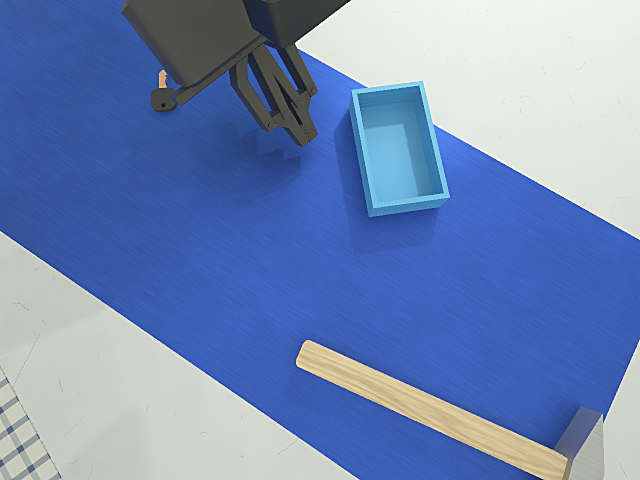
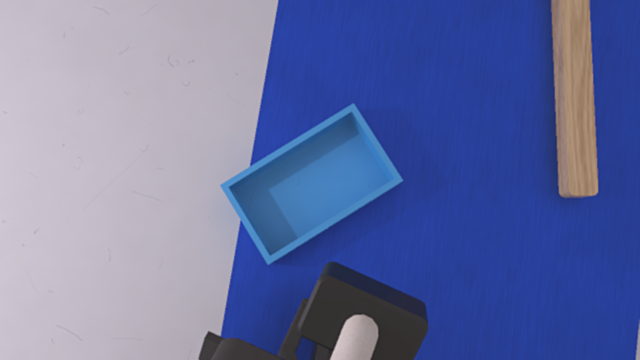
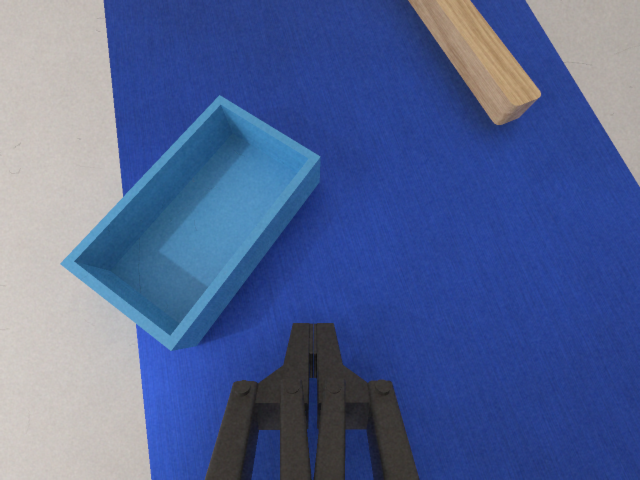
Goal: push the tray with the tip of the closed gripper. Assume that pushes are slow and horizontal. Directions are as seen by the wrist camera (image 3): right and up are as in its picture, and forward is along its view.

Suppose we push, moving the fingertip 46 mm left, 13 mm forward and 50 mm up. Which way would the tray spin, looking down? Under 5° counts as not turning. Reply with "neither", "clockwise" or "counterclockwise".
neither

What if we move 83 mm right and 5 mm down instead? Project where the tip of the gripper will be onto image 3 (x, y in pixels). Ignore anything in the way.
(514, 348)

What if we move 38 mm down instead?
(313, 426)

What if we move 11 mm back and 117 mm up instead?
(312, 33)
